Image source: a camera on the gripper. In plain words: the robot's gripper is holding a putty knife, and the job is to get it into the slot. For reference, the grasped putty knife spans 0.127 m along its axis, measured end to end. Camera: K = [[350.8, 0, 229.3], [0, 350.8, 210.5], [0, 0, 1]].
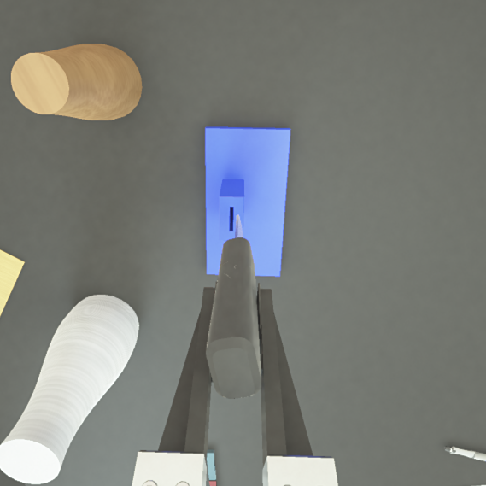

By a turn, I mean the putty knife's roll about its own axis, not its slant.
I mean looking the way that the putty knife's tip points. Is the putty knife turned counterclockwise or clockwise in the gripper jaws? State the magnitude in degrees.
Counterclockwise, 12 degrees

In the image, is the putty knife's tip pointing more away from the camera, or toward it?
Away

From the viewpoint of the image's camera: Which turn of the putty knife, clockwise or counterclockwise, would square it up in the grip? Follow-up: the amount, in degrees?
Clockwise, 12 degrees

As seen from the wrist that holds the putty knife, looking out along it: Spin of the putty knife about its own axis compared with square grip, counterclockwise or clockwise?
Counterclockwise
